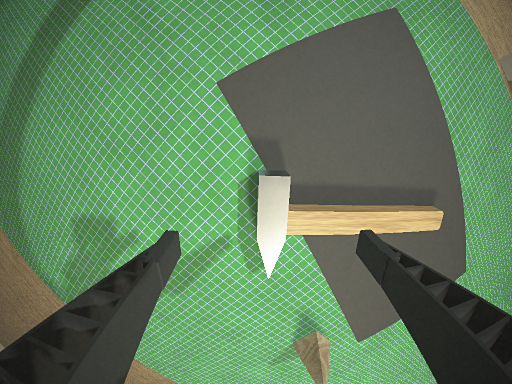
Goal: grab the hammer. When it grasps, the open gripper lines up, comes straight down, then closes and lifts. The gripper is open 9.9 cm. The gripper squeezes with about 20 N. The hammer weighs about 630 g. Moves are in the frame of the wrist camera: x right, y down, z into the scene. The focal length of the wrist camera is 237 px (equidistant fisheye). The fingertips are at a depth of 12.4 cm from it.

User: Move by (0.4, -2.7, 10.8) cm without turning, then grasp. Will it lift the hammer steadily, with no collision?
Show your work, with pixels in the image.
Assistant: Open fingertips: (217, 192) and (317, 193)
Their height above the table: 1.4 cm
Way in: clear.
The fingers overlap it by 1.5 cm from their tips.
Width at the pads: 2.9 cm
Once gripped, the pads press on it head-on.
Weight: about 630 g
Center of mass: (283, 217), 2.8 cm horizontally from the middle of where it's gripped
The pads can hold that.
Answer: Yes

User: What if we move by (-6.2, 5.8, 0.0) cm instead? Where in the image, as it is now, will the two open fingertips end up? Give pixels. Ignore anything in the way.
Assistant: (105, 317) and (249, 335)

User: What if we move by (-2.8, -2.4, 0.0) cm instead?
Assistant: (134, 199) and (311, 201)
